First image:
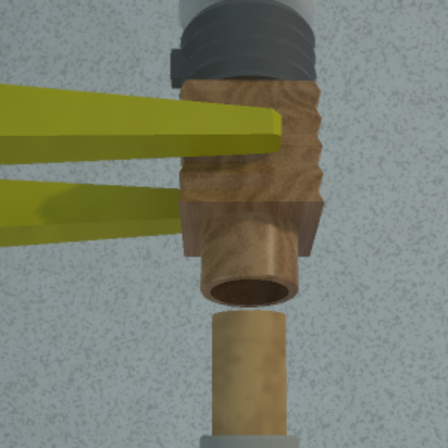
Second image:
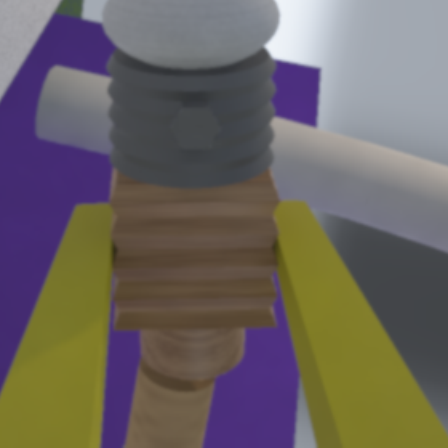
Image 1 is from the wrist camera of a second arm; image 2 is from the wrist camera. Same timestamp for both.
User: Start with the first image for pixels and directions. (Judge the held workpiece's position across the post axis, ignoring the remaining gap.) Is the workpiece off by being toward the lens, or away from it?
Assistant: Toward the lens, 2 mm.
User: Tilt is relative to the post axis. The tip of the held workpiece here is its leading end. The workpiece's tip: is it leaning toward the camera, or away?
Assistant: toward
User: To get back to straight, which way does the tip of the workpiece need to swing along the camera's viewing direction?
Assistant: Away from the camera
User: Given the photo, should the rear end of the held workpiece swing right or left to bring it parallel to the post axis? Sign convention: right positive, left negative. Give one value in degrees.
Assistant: 0
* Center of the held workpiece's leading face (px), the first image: [249, 292]
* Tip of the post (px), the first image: [249, 315]
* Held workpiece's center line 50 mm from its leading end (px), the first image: [247, 33]
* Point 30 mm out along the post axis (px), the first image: [249, 142]
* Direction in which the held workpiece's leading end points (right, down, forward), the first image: [0.00, 0.97, -0.26]
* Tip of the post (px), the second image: [177, 367]
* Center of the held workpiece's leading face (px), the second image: [192, 349]
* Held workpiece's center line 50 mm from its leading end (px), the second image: [191, 45]
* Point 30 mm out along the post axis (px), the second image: [209, 196]
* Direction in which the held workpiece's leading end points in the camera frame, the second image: [0.01, 0.96, 0.29]
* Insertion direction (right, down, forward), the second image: [-0.16, 0.95, 0.28]
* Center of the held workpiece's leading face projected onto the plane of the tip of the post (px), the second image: [188, 368]
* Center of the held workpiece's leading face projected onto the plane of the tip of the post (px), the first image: [249, 313]
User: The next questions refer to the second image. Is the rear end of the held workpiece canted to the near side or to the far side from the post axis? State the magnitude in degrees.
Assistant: Near side, 1°
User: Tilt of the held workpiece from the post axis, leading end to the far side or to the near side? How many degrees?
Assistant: Far side, 1°
